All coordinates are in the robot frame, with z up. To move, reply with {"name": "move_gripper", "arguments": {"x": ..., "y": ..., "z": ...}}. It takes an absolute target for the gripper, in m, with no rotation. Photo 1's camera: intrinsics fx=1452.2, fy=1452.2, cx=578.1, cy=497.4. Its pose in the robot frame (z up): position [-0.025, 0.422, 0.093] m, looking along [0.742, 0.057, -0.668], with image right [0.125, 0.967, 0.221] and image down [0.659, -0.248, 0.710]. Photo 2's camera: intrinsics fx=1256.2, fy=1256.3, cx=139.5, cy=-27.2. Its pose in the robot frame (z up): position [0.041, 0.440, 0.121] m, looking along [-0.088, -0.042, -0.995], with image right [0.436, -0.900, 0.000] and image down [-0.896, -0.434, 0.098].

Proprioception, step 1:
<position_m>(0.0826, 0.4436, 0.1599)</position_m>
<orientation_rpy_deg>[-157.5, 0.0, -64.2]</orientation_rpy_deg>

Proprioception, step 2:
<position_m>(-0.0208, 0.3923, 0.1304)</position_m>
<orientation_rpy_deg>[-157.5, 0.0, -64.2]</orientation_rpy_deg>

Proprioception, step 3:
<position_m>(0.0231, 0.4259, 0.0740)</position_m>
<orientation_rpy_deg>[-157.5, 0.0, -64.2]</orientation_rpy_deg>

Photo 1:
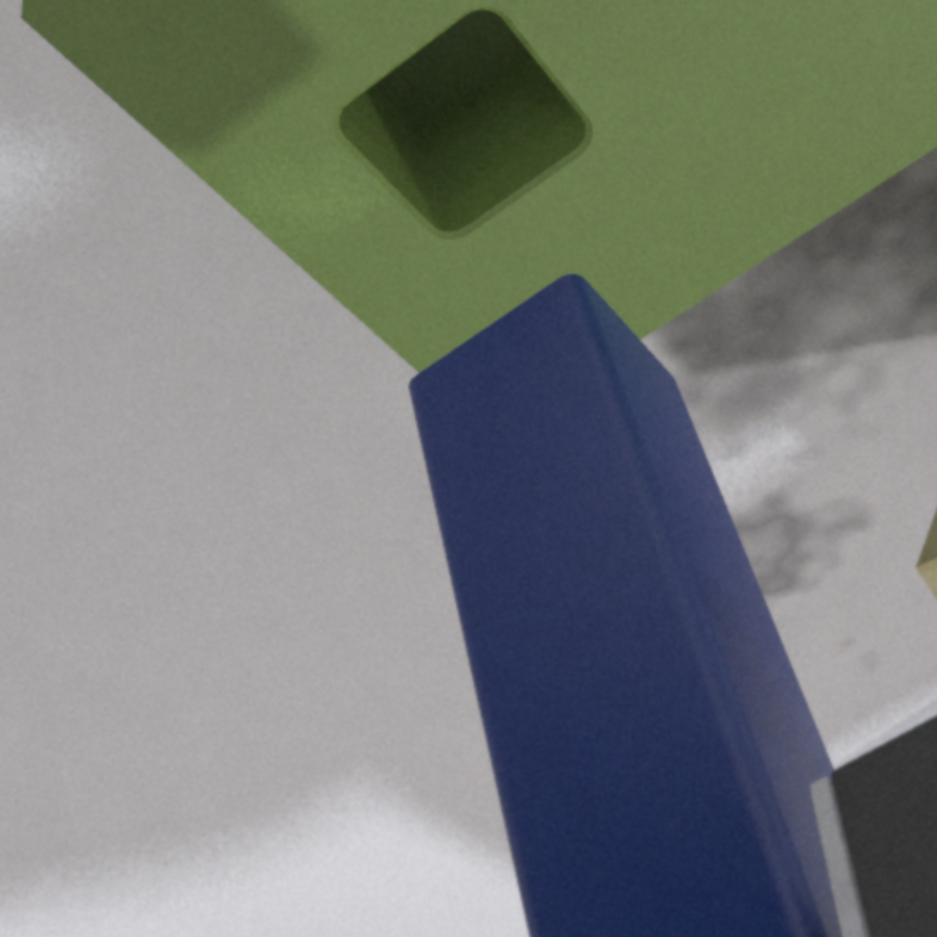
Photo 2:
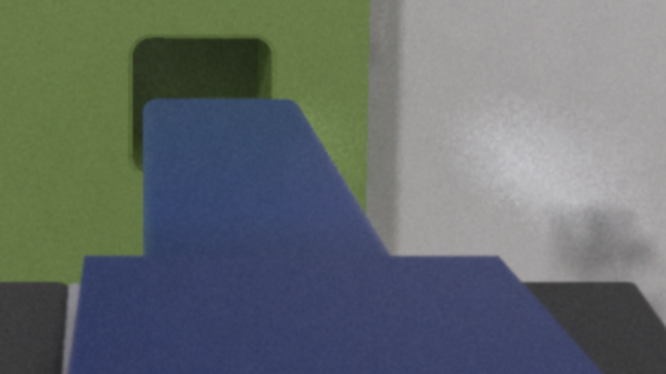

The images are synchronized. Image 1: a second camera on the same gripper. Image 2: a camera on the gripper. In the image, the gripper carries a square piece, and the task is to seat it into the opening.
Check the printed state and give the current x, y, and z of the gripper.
(0.0231, 0.4259, 0.0740)
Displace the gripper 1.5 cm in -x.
{"name": "move_gripper", "arguments": {"x": 0.0081, "y": 0.4259, "z": 0.0740}}
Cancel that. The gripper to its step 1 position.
{"name": "move_gripper", "arguments": {"x": 0.0826, "y": 0.4436, "z": 0.1599}}
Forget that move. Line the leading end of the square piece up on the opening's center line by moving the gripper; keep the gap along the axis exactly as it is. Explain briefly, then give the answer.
Now at (0.0231, 0.4259, 0.0740)
Move by (-0.0002, 0.0000, 0.0000)
x: 0.0231 - 0.0002 = 0.0229
y: 0.4259 + 0.0000 = 0.4259
z: 0.0740 + 0.0000 = 0.0740
Answer: {"name": "move_gripper", "arguments": {"x": 0.0229, "y": 0.4259, "z": 0.0740}}
